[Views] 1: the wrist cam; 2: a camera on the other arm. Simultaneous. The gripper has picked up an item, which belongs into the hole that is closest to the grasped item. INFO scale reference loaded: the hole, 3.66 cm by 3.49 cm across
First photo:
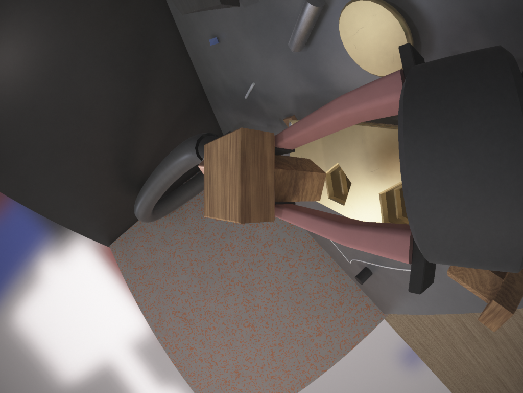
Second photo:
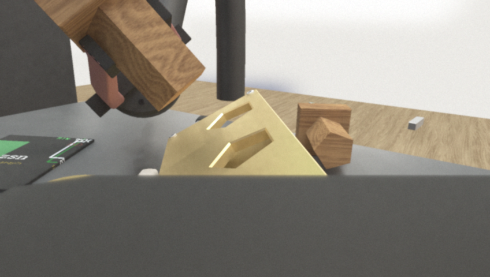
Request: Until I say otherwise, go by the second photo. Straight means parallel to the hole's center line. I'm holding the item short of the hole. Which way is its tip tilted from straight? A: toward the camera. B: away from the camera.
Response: A
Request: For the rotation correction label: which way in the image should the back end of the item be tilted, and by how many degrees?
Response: Right, 11.5°
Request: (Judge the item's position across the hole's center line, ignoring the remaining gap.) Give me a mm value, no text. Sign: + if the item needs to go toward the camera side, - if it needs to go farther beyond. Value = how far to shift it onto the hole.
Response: 16.3
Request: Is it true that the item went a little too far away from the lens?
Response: Yes
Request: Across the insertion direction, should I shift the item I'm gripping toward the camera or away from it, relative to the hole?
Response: I should shift it toward the camera.
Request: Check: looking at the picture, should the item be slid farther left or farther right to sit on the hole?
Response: Farther right
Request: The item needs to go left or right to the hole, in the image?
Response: Right
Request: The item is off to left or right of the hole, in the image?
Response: Left
